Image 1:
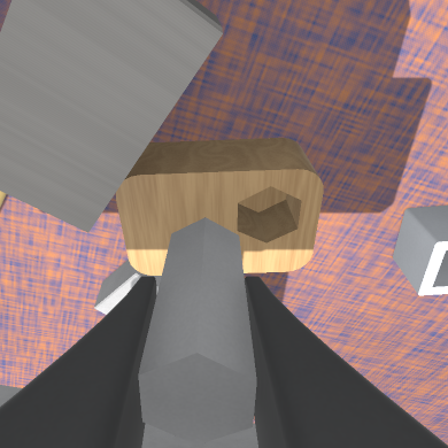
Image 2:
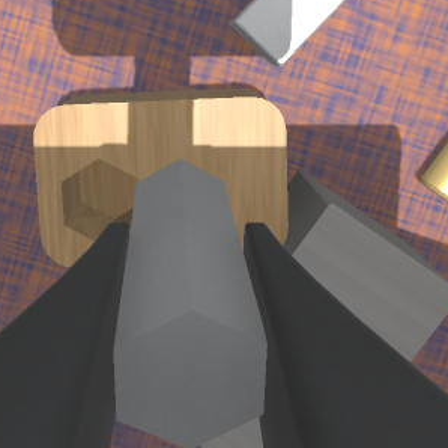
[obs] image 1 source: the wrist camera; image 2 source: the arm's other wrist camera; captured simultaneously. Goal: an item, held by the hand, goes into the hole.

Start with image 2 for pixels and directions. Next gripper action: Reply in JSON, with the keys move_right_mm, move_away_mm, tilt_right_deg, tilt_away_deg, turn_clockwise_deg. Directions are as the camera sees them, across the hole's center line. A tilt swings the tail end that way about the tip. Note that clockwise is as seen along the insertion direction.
{"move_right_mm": -19.1, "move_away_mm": 10.1, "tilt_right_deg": -5, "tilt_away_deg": -8, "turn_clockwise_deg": -2}
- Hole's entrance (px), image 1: (268, 216)
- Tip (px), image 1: (205, 251)
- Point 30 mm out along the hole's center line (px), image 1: (290, 290)
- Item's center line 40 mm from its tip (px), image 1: (198, 372)
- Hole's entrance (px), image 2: (101, 202)
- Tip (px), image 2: (180, 204)
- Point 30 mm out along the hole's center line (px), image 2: (70, 258)
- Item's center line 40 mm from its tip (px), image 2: (189, 348)
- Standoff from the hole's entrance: 12.0 mm
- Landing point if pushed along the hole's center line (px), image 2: (181, 187)
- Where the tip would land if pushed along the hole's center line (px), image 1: (204, 225)
